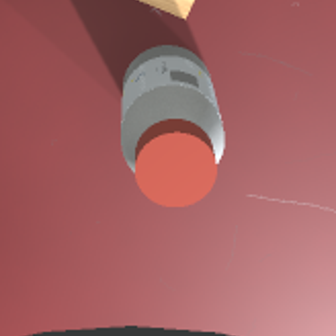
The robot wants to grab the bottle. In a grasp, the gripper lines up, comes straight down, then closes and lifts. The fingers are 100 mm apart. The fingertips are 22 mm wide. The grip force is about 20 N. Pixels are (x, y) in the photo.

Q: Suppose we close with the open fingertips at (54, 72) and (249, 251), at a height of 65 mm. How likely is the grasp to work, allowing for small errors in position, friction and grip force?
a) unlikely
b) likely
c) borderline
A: b
